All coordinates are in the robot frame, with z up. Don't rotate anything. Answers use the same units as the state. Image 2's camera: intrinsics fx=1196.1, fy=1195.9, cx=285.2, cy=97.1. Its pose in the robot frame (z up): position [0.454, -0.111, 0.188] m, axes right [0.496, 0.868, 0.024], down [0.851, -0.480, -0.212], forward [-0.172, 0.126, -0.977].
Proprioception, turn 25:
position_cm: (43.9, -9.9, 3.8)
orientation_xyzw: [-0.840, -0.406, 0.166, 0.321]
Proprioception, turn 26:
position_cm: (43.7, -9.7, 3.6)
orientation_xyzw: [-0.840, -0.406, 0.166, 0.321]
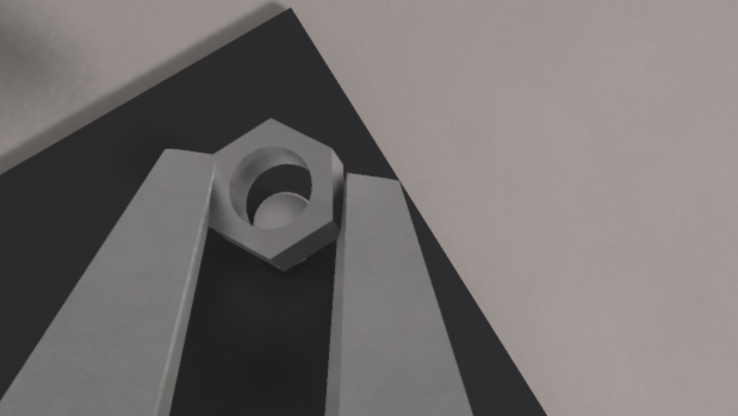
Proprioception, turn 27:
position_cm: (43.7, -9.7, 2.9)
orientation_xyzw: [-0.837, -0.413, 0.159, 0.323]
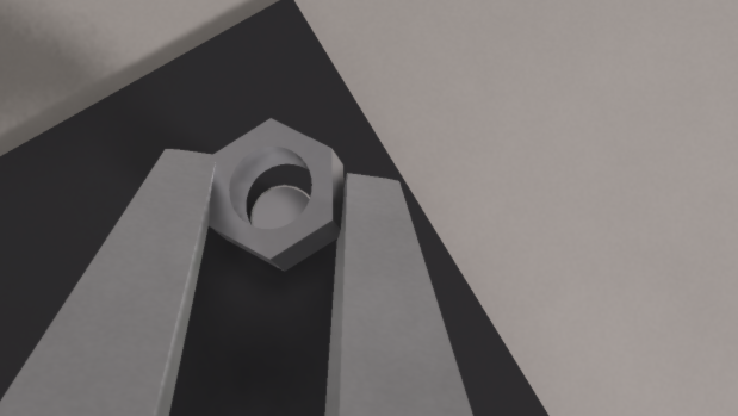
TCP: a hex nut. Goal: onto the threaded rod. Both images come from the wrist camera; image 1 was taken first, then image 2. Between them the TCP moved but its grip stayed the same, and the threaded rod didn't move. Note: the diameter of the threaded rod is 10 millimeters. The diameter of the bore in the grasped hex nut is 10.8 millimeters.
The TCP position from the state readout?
(43.7, -9.7, 2.9)
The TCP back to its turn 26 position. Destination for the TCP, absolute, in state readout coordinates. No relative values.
(43.7, -9.7, 3.6)
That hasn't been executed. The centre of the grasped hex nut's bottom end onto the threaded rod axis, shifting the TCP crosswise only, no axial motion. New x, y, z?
(43.8, -9.7, 2.9)
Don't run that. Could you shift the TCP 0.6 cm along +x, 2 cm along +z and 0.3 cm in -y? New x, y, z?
(44.3, -10.0, 4.9)
